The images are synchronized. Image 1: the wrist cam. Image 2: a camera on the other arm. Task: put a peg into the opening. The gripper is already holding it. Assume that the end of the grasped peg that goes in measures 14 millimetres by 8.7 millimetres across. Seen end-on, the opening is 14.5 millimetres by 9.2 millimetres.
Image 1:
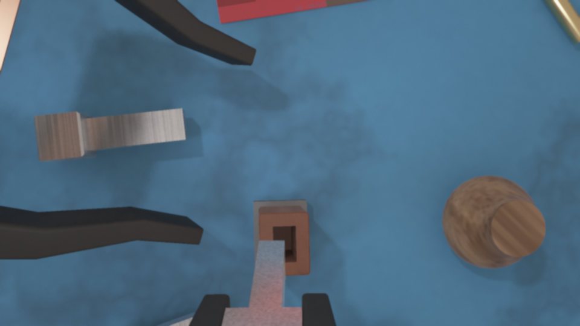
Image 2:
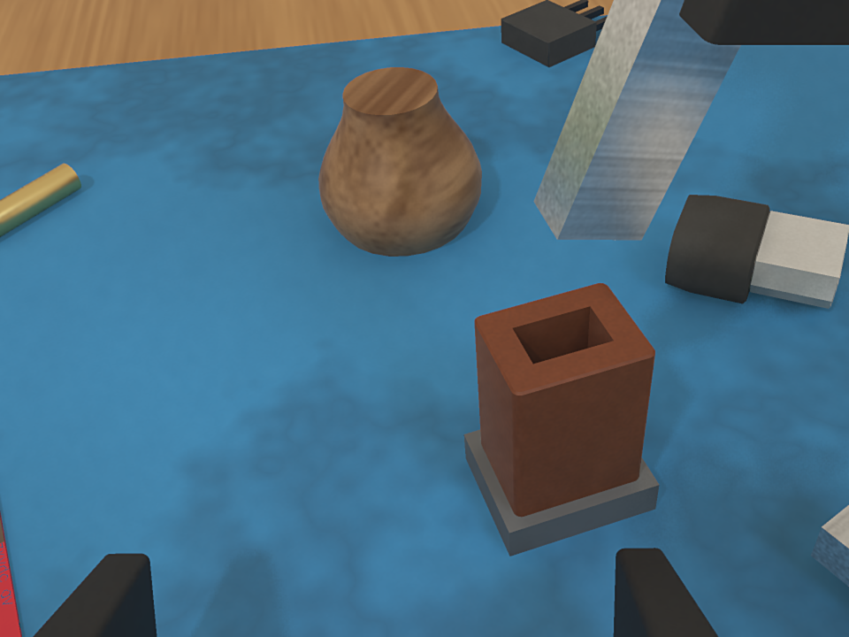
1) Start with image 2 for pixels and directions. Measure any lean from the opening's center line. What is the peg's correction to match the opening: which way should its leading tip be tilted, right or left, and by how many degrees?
Right, 18 degrees

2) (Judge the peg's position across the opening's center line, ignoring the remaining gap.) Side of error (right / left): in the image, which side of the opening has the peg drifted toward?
Right

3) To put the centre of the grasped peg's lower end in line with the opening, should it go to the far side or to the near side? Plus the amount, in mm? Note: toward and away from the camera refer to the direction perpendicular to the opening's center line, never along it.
4.9 mm to the far side

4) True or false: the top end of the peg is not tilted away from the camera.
False

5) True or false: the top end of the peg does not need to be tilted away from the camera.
True

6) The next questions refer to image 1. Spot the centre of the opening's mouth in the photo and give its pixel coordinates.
[284, 244]

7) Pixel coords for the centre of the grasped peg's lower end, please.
[272, 258]

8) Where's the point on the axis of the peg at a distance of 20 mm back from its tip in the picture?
[269, 290]

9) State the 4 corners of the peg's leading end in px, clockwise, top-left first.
[259, 240], [284, 240], [285, 276], [260, 277]

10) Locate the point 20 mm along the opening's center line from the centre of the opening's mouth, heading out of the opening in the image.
[287, 252]

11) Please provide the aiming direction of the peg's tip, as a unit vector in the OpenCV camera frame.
[0.01, -0.30, 0.95]

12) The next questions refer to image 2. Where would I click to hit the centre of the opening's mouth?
[562, 334]

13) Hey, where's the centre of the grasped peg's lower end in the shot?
[587, 220]

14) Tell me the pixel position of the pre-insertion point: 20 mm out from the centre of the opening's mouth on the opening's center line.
[565, 241]

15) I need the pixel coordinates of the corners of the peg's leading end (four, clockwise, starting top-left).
[533, 201], [615, 203], [641, 240], [557, 239]

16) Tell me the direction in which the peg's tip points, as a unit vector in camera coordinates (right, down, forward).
[-0.24, 0.72, 0.65]

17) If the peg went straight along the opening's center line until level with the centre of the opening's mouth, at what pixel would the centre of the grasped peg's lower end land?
[580, 355]

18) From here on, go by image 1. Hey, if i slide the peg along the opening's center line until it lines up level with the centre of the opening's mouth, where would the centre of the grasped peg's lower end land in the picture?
[270, 246]
